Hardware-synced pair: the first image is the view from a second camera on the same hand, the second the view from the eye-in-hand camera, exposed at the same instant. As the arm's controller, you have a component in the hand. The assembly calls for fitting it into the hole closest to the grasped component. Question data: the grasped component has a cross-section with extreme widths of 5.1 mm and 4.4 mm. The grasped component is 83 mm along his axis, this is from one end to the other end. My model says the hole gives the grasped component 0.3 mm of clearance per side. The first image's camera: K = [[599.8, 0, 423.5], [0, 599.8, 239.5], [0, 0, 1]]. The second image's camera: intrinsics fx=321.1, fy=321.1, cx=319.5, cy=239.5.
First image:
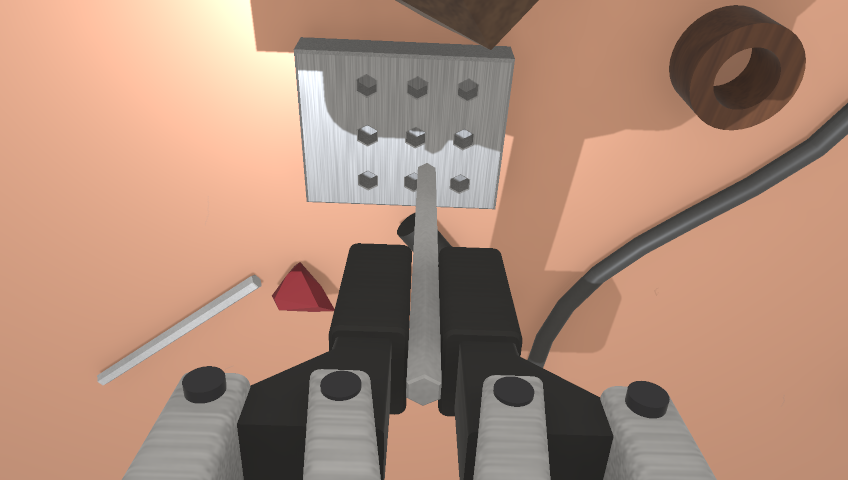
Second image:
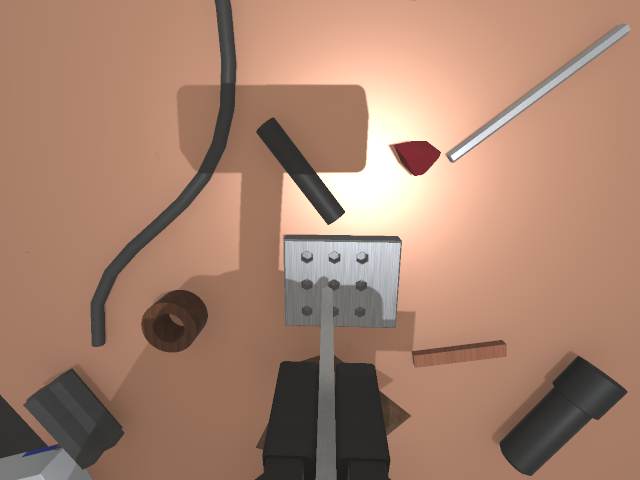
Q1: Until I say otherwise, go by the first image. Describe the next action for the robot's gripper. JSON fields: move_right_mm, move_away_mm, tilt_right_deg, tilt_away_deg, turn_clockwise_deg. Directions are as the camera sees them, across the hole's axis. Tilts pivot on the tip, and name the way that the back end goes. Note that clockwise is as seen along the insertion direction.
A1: {"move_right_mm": -3.0, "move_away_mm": -2.8, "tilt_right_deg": 0, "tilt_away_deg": 9, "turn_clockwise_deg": 0}
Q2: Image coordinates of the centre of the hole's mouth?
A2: [415, 137]
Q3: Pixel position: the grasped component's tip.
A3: [426, 172]
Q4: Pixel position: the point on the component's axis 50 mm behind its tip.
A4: [425, 268]
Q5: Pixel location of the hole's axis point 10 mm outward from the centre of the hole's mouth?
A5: [414, 155]
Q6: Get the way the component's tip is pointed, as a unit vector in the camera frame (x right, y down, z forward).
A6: [0.01, -0.44, 0.90]
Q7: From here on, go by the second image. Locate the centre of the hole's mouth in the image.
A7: [333, 285]
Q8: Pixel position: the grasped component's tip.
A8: [327, 291]
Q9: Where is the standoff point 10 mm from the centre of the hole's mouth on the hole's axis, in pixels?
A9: [334, 293]
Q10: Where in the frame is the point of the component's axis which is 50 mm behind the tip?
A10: [326, 385]
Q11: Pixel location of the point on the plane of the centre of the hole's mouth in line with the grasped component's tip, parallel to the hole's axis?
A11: [327, 279]
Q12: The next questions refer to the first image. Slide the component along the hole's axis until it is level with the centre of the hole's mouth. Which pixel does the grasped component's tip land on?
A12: [426, 147]
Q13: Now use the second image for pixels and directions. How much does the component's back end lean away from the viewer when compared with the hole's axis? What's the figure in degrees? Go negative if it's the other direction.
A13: +9
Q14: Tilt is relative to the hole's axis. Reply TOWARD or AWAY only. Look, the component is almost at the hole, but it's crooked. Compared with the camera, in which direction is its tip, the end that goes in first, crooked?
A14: TOWARD
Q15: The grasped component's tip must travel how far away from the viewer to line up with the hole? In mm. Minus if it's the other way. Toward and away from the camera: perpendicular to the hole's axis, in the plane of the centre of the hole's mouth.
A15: +2.8
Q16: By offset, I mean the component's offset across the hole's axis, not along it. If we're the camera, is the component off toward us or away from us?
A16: toward us
